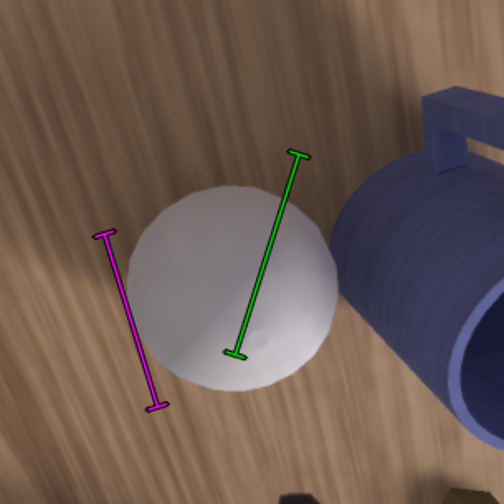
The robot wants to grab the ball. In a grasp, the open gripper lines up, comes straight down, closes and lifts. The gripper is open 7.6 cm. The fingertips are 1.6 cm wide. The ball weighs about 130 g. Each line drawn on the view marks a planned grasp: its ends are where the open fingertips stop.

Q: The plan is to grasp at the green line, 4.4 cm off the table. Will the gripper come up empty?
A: Yes.
